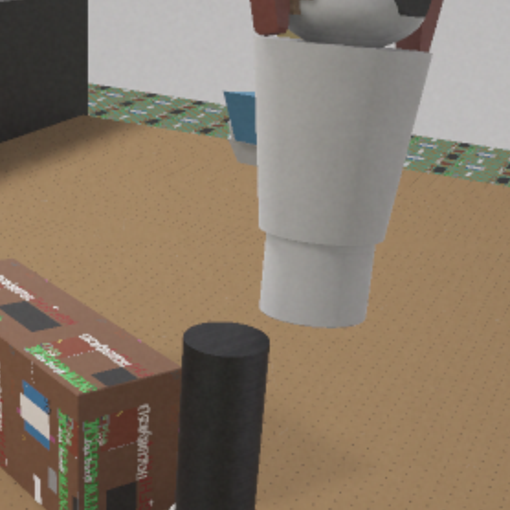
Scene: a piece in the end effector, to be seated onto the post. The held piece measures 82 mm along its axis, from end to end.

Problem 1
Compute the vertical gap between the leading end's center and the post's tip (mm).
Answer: 3.7 mm
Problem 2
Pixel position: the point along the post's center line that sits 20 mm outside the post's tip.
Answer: (231, 262)
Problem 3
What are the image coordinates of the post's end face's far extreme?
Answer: (229, 322)
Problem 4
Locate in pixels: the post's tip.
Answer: (226, 338)
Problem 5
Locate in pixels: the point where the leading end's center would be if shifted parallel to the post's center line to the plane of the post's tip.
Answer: (310, 326)
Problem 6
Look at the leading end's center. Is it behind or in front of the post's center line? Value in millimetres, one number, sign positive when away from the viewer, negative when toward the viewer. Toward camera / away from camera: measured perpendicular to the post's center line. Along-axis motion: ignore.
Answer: +12.9
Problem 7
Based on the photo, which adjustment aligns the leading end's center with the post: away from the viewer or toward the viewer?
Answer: toward
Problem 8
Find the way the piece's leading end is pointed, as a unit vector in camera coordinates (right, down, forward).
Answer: [-0.09, 0.92, 0.37]
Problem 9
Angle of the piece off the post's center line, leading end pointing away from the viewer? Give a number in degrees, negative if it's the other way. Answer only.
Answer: -6.9
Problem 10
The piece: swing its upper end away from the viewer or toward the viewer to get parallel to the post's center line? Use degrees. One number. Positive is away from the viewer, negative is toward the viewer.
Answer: -6.9
